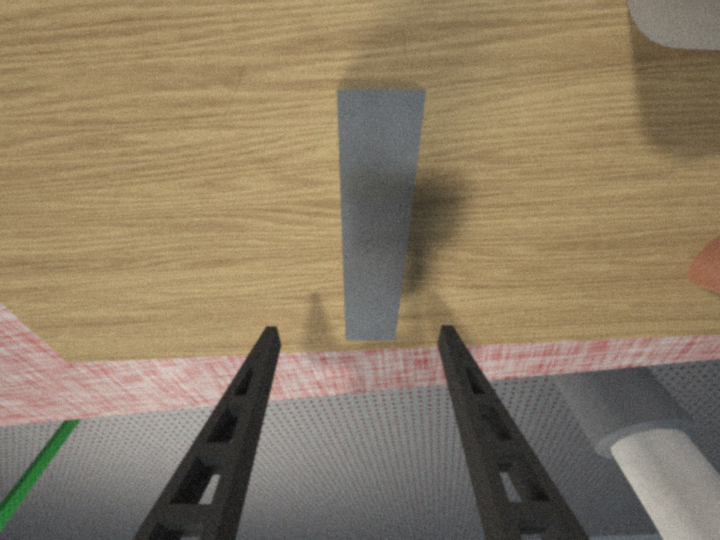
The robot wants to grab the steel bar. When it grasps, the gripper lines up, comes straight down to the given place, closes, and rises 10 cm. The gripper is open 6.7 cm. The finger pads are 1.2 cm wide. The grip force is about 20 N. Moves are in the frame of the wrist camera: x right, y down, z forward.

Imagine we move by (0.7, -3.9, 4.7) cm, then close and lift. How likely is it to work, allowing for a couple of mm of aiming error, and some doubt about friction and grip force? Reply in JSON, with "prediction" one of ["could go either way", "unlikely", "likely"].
{"prediction": "likely"}

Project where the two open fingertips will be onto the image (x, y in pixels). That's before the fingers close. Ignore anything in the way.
(313, 250) and (429, 249)

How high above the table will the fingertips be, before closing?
0.4 cm

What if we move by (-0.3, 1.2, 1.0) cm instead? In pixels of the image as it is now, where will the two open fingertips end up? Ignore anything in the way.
(277, 356) and (425, 355)

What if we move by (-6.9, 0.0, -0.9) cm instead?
(95, 340) and (268, 339)
